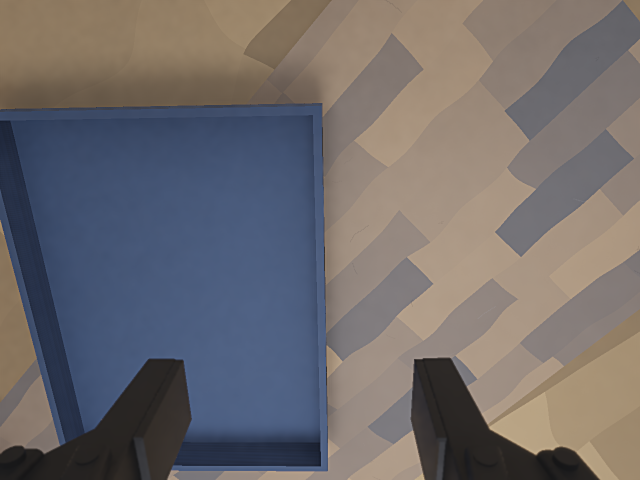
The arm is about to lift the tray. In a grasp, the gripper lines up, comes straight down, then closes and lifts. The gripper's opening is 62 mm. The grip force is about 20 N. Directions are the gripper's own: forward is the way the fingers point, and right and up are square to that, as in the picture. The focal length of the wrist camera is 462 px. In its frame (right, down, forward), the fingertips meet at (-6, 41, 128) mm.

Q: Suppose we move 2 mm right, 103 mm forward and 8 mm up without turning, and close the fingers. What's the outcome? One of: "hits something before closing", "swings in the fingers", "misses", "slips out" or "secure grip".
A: misses

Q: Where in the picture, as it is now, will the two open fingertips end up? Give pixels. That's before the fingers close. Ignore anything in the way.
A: (253, 237) and (382, 236)

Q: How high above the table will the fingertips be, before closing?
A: 31 mm

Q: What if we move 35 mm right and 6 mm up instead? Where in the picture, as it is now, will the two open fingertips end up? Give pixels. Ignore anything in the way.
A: (313, 370) and (544, 369)

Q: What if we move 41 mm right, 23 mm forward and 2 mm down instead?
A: (336, 348) and (530, 348)
